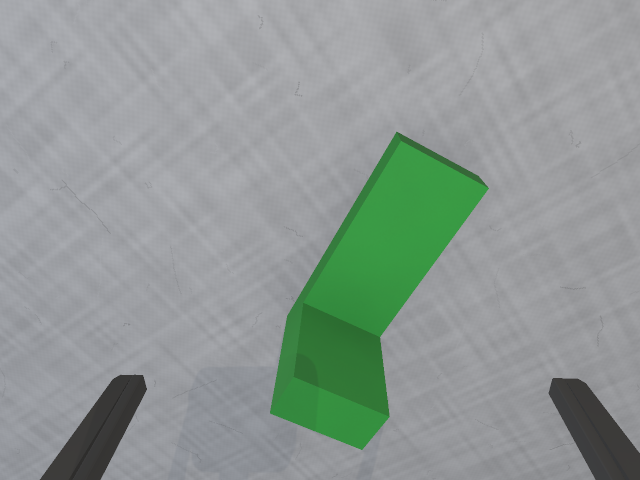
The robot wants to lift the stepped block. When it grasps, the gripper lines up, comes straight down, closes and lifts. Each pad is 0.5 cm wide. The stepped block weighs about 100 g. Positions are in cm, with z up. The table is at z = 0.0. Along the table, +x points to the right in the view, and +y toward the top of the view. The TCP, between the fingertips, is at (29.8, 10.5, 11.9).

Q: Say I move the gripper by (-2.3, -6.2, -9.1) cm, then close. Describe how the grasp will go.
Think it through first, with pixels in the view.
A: Open fingertips: (195, 338) and (384, 339)
Their height above the table: 2.8 cm
Way in: clear.
The fingers overlap it by 3.7 cm from their tips.
They meet a corner or a slope.
That's too steep for friction to hold.
Answer: It slips out as the fingers close.

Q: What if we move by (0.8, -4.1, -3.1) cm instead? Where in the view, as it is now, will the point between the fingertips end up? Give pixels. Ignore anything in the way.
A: (364, 411)

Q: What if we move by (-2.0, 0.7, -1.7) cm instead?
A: (259, 310)

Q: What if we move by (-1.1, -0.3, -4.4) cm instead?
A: (306, 284)
